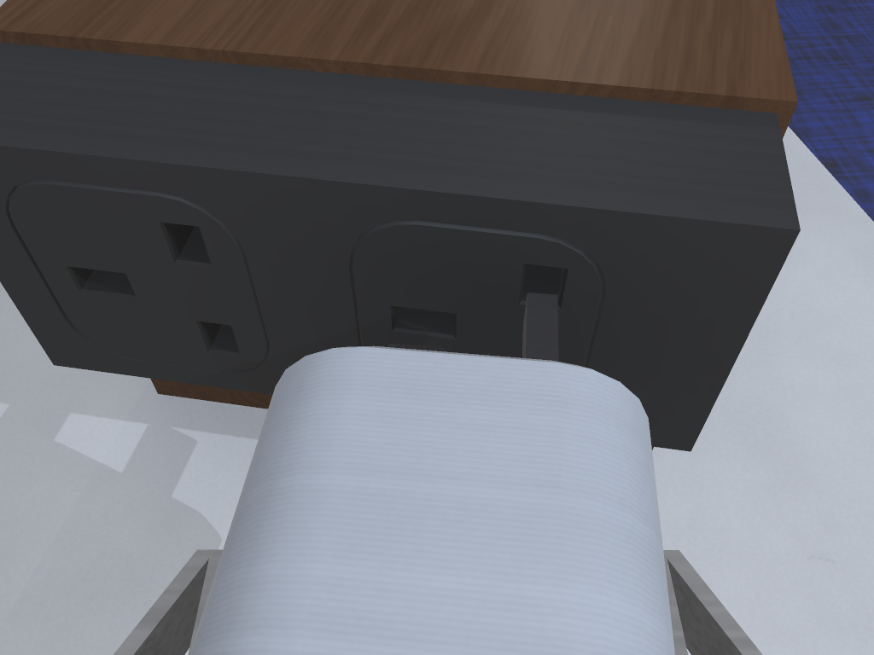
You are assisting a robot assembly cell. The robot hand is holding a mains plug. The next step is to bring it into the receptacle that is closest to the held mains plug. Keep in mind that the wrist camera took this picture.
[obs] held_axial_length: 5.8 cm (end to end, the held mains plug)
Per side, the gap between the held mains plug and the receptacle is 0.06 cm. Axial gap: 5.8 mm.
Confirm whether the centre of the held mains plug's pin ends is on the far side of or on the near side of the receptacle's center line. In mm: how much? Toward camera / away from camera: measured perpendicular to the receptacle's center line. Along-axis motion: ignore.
near side, 0.4 mm
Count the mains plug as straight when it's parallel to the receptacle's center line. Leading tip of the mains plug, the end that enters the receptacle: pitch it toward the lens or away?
Toward the lens
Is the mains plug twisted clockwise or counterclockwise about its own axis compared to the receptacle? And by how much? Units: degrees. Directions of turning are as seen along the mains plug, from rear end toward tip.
0 degrees
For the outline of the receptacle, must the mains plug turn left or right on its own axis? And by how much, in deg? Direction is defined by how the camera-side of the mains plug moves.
0 degrees
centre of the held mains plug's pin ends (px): [467, 356]
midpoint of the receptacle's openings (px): [472, 328]
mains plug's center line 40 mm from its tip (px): [440, 622]
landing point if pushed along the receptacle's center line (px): [472, 326]
